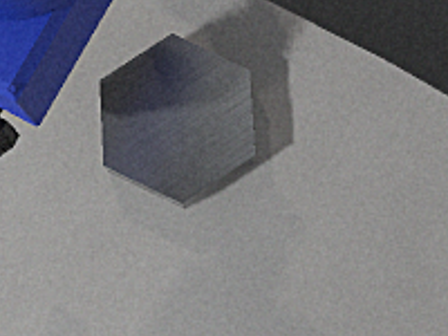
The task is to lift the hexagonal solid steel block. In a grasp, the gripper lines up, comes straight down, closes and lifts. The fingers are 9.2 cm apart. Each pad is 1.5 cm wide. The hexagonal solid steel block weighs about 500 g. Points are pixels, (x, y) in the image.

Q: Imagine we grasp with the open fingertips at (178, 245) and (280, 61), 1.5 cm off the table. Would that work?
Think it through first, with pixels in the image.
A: Way in: clear.
The fingers overlap it by 0.2 cm from their tips.
They meet a corner or a slope.
That's too steep for friction to hold.
Answer: No
